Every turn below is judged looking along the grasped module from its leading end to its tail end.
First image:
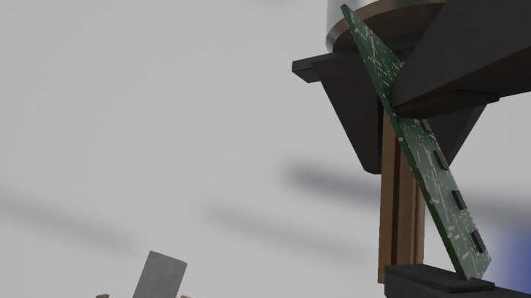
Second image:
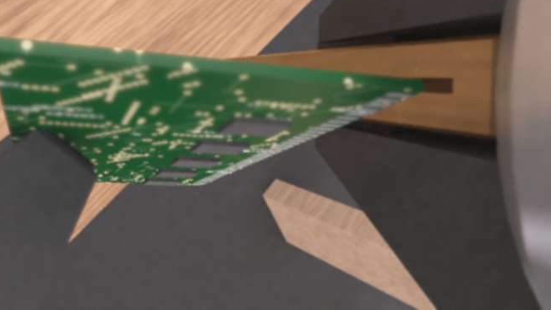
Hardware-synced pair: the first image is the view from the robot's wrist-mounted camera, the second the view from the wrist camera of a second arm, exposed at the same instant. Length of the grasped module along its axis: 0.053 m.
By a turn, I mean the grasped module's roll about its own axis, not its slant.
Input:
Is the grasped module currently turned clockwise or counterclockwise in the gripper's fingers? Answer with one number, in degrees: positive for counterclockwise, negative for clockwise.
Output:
-23

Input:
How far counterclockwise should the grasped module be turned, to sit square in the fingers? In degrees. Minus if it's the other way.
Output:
23
